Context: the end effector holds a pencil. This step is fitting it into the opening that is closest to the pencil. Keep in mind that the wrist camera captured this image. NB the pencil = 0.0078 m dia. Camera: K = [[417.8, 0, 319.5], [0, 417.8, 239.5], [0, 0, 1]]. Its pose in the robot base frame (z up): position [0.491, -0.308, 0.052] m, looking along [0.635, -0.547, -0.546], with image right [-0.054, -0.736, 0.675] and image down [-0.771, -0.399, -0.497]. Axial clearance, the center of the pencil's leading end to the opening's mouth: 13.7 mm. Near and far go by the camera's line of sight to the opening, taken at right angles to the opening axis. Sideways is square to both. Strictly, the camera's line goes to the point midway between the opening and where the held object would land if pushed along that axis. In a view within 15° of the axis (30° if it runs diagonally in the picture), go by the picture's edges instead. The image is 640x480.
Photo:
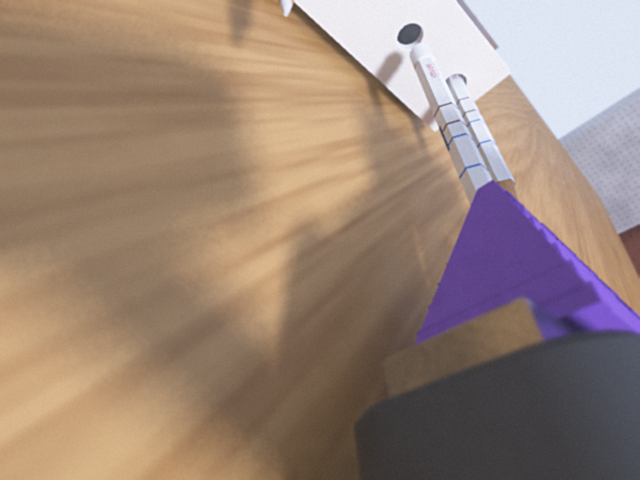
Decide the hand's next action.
It's lined up and straight, so push it straight in.

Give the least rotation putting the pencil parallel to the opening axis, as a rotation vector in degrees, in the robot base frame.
[0, 0, -2]

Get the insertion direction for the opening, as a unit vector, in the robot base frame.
[1.00, 0.00, 0.00]

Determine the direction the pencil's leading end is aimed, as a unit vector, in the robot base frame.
[1.00, 0.04, 0.00]

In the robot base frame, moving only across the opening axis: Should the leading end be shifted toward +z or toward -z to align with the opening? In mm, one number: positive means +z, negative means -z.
-1

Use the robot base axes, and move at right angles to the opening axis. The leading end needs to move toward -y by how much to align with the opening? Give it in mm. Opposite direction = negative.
0

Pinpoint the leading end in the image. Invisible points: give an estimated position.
(419, 52)

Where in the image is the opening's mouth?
(410, 37)

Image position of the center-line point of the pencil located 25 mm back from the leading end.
(435, 89)

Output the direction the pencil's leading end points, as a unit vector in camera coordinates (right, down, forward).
[-0.08, -0.78, 0.61]

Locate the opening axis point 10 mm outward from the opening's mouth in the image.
(415, 49)

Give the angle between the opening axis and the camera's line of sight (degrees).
28

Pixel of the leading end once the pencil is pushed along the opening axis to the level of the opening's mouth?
(412, 35)

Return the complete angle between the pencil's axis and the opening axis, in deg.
2

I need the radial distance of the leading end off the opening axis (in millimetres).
1
